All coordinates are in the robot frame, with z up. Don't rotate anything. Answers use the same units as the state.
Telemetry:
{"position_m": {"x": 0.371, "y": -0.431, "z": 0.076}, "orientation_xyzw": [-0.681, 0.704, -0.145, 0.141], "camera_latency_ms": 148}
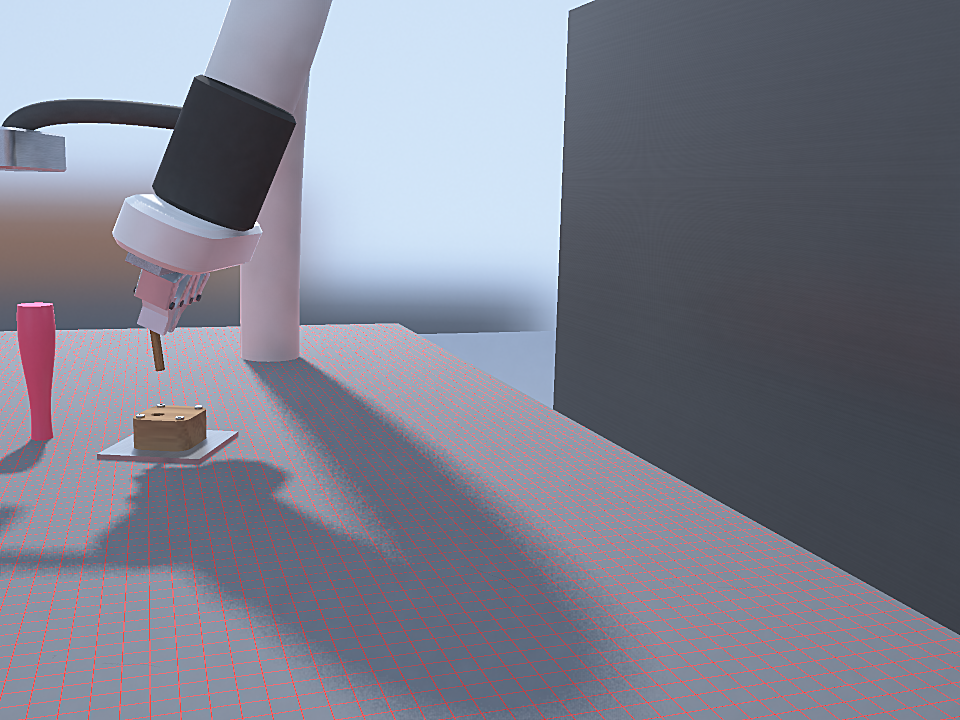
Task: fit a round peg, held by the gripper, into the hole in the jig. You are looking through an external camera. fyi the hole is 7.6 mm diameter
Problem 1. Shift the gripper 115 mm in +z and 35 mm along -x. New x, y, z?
{"x": 0.336, "y": -0.431, "z": 0.191}
